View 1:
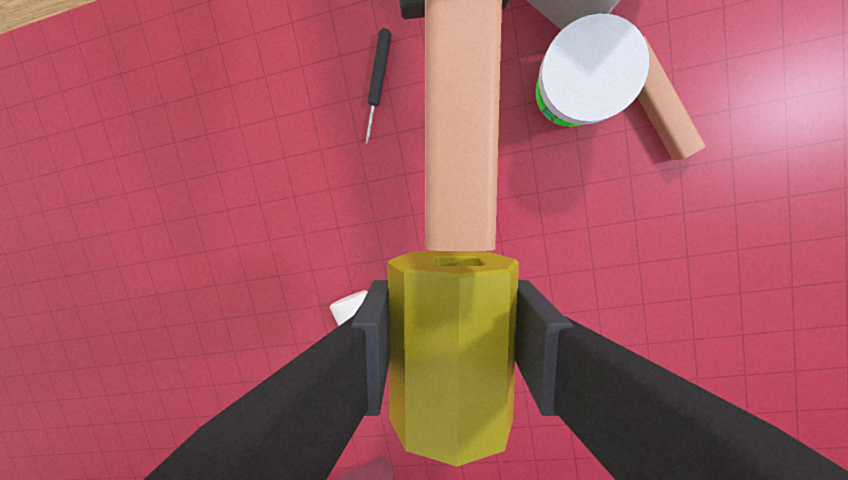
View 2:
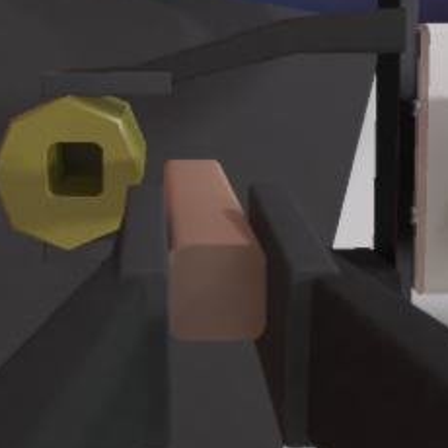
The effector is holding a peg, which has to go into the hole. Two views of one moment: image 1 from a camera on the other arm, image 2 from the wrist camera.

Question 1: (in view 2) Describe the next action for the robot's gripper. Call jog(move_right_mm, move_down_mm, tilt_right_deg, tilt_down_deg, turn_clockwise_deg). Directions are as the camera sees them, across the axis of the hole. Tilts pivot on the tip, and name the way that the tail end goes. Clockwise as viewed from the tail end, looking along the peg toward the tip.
jog(-33.1, -3.0, 0, 0, 0)
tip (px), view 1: [458, 245]
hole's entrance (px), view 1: [457, 260]
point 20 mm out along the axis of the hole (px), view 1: [458, 200]
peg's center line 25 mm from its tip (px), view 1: [459, 136]
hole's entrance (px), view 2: [74, 170]
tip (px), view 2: [192, 187]
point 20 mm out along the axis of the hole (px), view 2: [65, 184]
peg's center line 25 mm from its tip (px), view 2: [197, 209]
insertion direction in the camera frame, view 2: [-0.01, -0.08, 1.00]
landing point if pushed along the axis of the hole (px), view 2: [190, 180]
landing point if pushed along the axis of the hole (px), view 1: [457, 287]
